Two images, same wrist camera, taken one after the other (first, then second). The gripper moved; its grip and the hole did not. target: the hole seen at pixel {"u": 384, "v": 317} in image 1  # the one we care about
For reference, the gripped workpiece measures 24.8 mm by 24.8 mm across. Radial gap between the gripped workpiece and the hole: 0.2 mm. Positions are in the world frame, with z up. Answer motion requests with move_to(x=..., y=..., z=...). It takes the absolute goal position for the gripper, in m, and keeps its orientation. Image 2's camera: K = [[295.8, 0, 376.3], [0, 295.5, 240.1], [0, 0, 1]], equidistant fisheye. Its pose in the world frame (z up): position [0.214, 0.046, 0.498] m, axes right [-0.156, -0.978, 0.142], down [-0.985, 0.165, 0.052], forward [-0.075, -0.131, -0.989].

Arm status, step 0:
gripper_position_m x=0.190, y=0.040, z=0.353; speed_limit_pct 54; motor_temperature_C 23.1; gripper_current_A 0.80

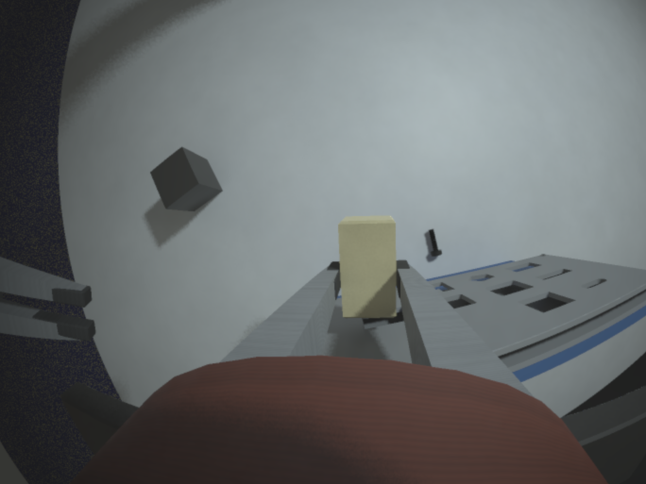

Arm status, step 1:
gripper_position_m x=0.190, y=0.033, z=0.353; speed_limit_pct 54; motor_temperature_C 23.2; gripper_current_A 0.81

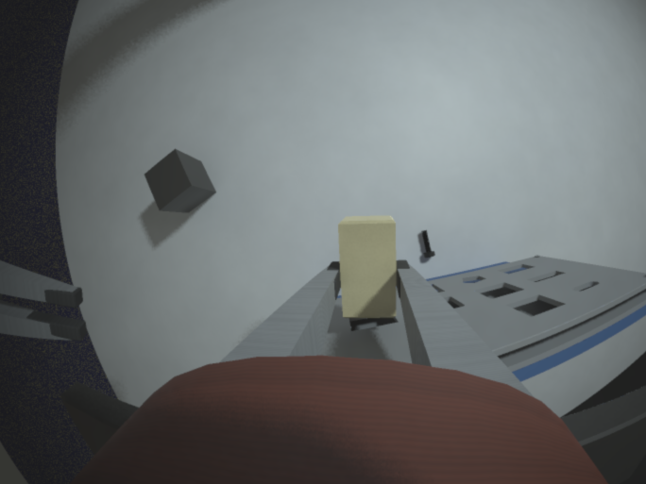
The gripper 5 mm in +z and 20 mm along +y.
move_to(x=0.190, y=0.053, z=0.358)

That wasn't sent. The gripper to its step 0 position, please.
move_to(x=0.190, y=0.040, z=0.353)
